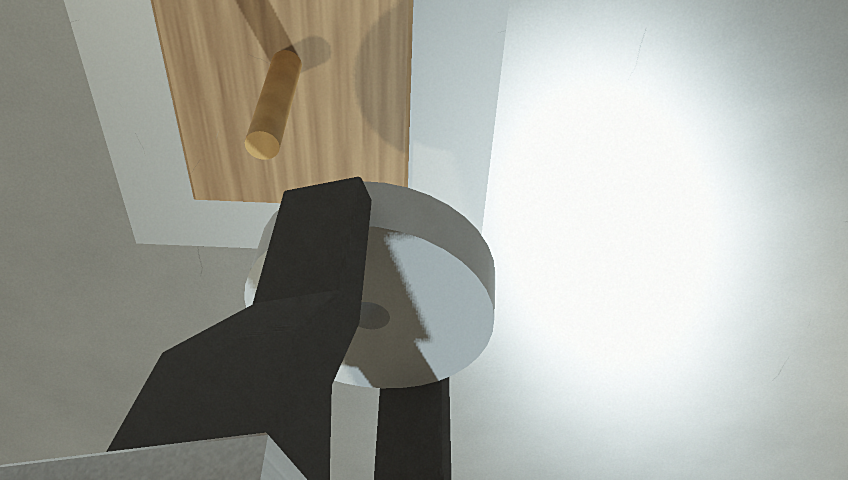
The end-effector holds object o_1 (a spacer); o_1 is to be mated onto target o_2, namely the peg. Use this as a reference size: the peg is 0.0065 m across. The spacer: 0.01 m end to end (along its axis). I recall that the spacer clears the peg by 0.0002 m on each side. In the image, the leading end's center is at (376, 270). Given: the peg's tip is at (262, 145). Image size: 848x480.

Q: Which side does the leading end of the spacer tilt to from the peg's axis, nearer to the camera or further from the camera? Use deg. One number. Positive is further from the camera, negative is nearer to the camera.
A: -3
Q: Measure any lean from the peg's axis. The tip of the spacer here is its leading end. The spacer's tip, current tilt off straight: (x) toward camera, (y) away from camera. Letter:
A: x
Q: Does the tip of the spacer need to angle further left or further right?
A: Further left
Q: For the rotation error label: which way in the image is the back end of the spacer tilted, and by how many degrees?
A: Left, 3°
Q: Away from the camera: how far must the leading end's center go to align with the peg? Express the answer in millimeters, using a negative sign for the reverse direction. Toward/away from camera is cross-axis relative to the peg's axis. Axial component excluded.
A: -4.0
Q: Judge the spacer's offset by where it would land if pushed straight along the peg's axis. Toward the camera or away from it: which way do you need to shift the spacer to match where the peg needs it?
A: Toward
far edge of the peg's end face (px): (260, 159)
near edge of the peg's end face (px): (263, 131)
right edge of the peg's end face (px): (279, 149)
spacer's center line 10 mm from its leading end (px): (368, 315)
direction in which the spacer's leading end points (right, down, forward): [0.09, -0.70, 0.71]
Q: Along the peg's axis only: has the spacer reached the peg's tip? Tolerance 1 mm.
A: no
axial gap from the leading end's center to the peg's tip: 22.9 mm
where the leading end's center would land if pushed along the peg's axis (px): (384, 187)
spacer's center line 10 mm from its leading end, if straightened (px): (372, 314)
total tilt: 4°
